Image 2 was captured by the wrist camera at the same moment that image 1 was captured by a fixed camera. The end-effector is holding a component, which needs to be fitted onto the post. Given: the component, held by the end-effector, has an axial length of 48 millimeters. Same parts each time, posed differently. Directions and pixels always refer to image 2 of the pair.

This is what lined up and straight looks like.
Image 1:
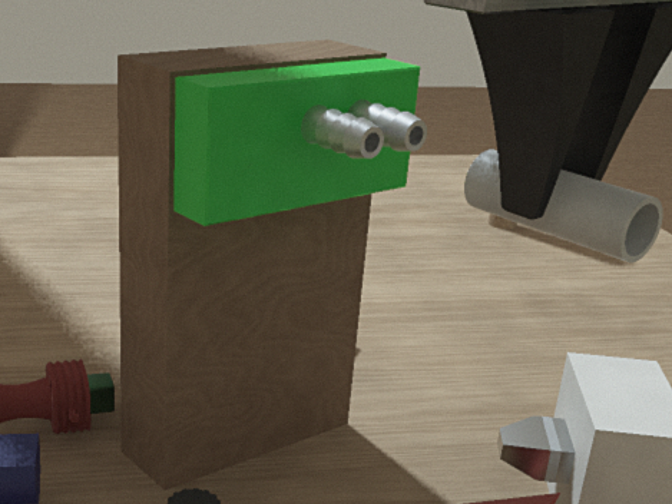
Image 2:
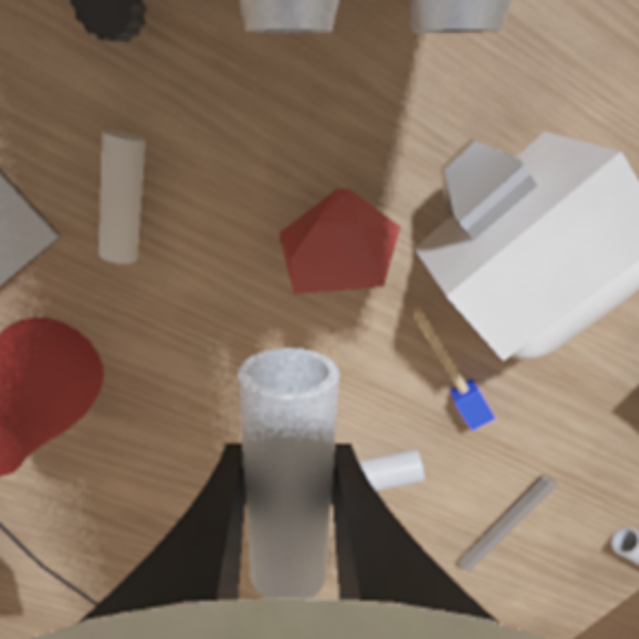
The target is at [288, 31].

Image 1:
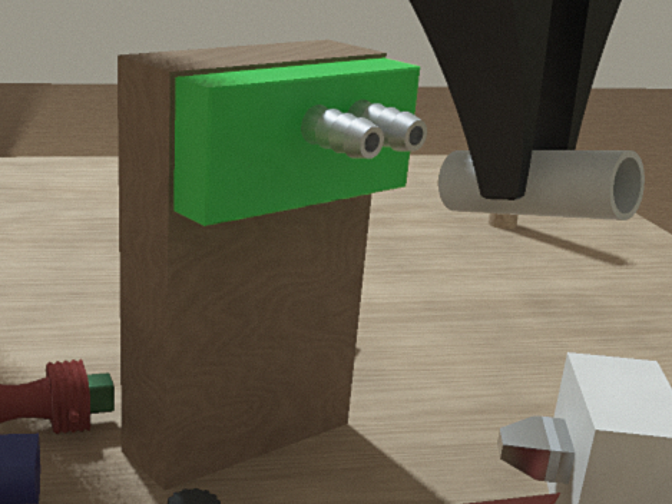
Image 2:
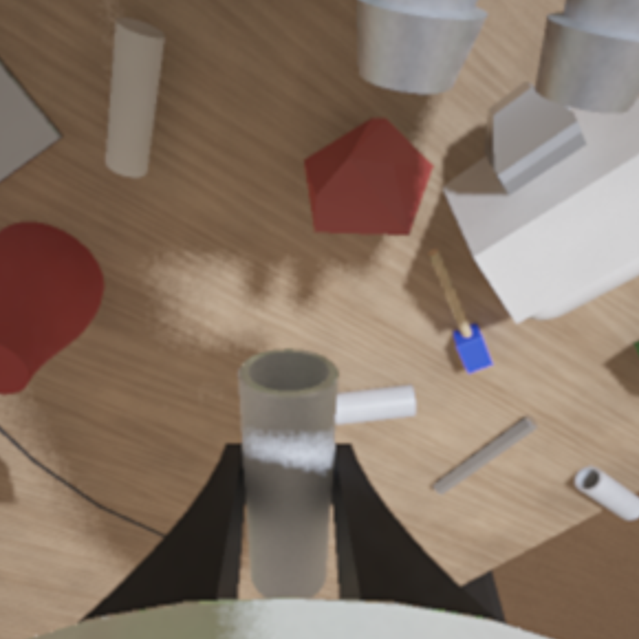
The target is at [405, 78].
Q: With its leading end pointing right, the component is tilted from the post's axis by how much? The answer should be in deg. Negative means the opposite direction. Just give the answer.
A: -7

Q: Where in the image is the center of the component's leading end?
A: [288, 370]

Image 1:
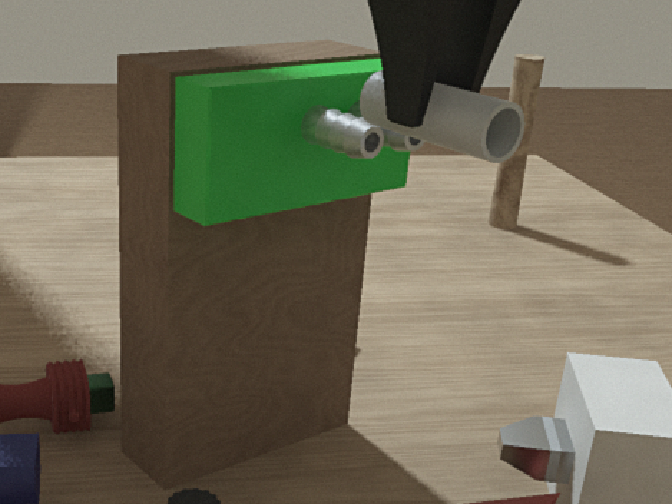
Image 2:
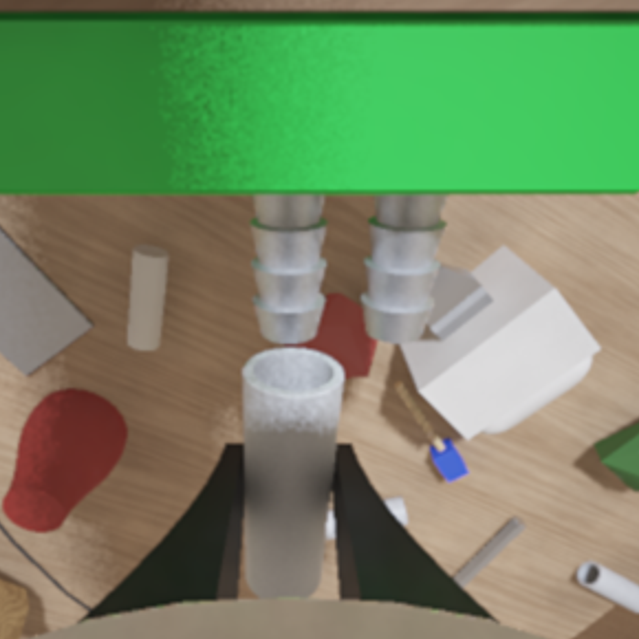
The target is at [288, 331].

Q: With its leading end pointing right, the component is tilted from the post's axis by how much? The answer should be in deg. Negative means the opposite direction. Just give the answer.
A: +2

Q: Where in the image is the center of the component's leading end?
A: [293, 370]

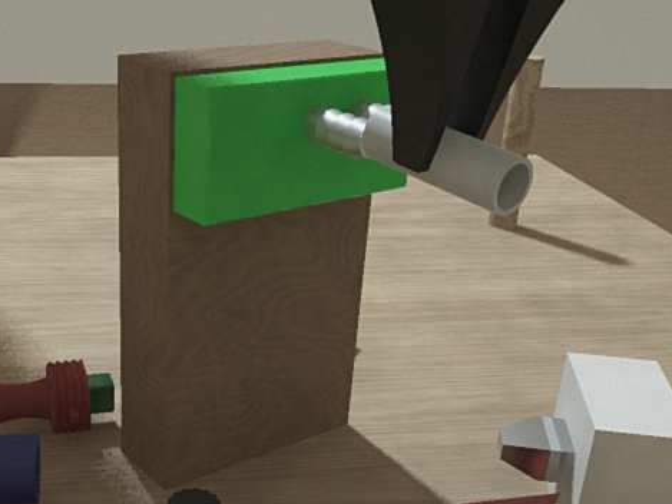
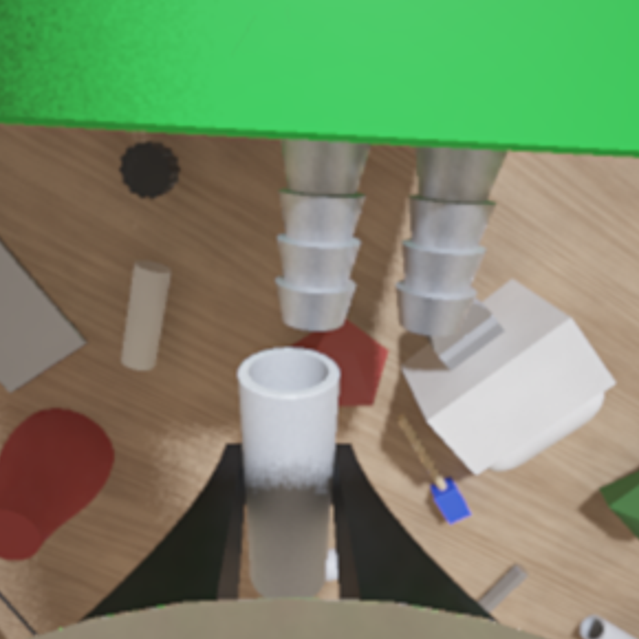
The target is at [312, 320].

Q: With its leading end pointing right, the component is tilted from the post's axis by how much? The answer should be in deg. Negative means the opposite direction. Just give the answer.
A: -3

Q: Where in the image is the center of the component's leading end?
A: [288, 370]
